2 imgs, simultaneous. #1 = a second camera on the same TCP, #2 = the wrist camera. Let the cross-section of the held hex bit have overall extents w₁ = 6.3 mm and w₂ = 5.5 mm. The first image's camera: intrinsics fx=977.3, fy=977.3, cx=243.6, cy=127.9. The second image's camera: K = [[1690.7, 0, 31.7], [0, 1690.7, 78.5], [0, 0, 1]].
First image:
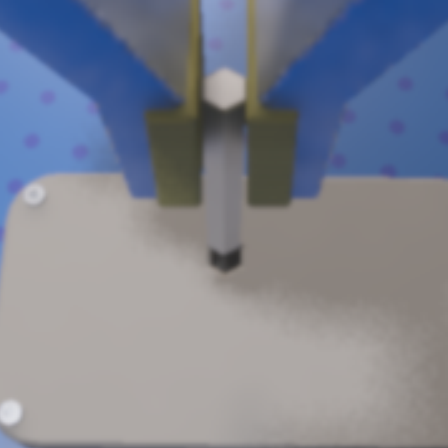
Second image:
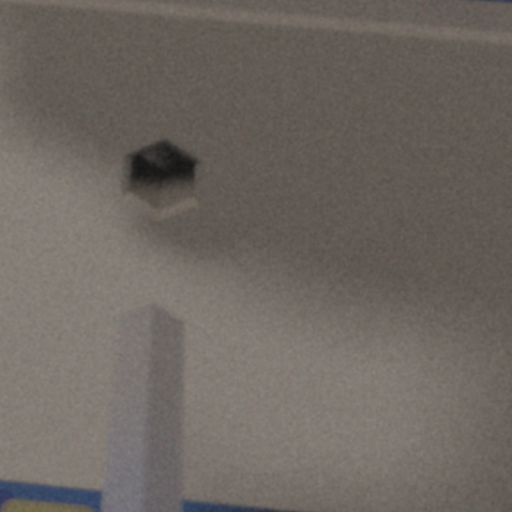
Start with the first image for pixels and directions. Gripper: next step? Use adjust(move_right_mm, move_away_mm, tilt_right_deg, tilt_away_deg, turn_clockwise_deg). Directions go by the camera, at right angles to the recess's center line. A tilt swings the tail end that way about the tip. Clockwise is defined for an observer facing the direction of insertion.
adjust(0.1, 3.8, -1, 0, 1)

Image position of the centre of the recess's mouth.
(225, 256)

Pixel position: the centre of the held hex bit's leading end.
(223, 237)

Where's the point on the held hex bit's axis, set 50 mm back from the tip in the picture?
(224, 110)

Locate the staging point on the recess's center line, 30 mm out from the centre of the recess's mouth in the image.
(223, 201)

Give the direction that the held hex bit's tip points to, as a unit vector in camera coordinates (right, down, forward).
[-0.02, 0.42, 0.91]

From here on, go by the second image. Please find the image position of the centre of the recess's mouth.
(161, 180)

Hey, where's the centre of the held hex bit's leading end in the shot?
(150, 333)

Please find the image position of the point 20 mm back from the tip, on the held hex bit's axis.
(143, 470)

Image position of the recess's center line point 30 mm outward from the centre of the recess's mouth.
(149, 336)

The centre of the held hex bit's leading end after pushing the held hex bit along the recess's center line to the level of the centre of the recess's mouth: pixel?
(159, 217)

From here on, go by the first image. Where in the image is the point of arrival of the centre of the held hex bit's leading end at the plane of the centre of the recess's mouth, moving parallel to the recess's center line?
(225, 275)
